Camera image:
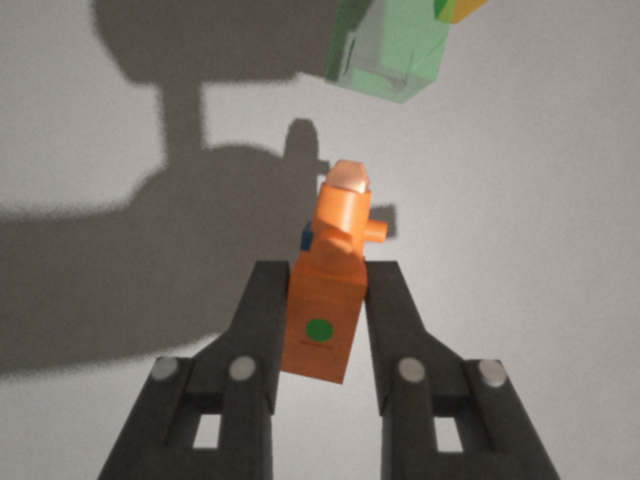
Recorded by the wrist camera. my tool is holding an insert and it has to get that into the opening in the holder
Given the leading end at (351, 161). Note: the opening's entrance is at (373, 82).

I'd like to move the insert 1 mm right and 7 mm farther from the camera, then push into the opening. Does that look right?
Not yet. That move goes the wrong way. Tilt the insert's back end 12° closer to the camera, pivoting on its leading end. Turn it 12° clockwise, as seen from its back end. Shift the insert 1 mm right and 7 mm closer to the camera. Then guide it straight in.

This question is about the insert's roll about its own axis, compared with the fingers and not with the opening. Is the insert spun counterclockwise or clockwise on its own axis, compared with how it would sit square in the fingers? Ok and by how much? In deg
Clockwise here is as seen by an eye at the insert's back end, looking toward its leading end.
counterclockwise, 6°

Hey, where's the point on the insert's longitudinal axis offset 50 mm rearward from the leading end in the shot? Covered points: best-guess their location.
(319, 327)

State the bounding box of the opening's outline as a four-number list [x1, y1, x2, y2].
[343, 68, 404, 94]

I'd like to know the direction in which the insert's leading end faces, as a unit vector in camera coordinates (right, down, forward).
[0.15, -0.92, -0.37]

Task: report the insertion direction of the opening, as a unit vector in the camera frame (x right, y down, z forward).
[0.21, -0.96, -0.16]

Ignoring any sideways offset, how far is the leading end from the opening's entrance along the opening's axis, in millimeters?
16 mm

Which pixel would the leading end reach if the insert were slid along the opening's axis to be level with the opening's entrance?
(366, 92)

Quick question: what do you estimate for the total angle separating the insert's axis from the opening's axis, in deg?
13°
